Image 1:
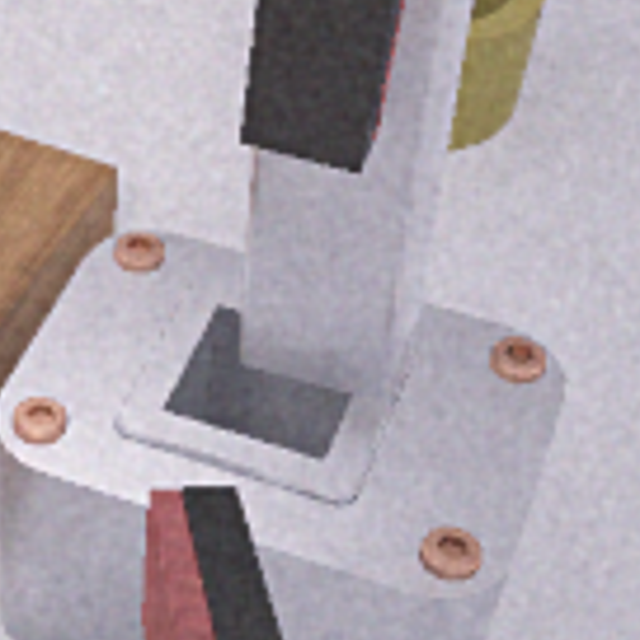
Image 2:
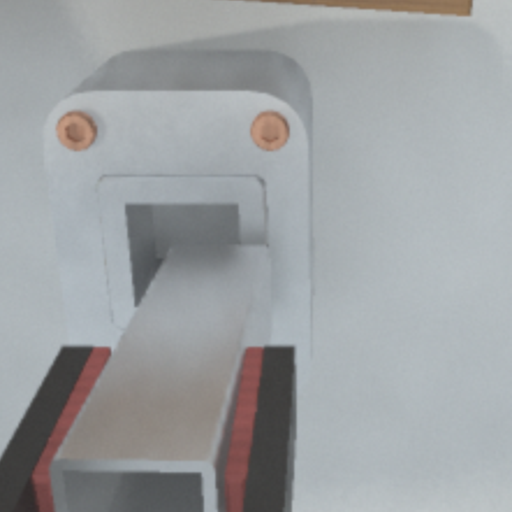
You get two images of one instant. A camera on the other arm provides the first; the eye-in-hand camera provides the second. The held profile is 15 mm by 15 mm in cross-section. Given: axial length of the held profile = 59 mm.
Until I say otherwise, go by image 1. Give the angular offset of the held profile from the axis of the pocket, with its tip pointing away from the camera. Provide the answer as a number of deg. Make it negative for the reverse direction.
1

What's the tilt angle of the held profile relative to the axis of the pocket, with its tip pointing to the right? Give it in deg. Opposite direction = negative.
3

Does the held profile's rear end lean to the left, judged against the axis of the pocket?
Yes

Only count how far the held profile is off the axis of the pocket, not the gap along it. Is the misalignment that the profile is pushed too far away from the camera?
Yes

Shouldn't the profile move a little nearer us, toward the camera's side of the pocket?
Yes

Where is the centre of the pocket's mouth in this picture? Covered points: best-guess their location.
[268, 379]

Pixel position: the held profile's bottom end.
[330, 332]

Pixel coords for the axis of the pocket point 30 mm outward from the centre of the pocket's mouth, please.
[305, 148]

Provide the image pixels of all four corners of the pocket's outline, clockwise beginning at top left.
[217, 304], [372, 349], [324, 461], [161, 410]

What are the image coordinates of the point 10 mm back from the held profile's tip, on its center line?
[339, 260]

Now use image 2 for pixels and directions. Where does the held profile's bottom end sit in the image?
[221, 291]

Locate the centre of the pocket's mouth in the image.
[185, 256]

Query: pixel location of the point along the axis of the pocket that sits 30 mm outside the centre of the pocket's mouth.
[151, 349]

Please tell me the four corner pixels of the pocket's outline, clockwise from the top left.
[124, 203], [238, 203], [243, 307], [134, 307]

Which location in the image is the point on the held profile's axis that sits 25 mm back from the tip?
[195, 365]

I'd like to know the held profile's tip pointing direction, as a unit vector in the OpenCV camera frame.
[0.03, -0.39, 0.92]

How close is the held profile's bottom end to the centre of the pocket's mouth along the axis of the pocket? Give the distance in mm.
3.4 mm

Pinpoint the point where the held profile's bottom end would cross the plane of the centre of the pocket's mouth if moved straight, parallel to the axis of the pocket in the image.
[224, 282]

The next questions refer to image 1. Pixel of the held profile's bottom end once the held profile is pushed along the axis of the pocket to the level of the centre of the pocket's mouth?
[326, 355]

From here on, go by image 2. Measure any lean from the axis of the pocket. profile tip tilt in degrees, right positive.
2

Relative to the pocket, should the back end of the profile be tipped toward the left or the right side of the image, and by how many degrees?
Toward the right side, 2 degrees
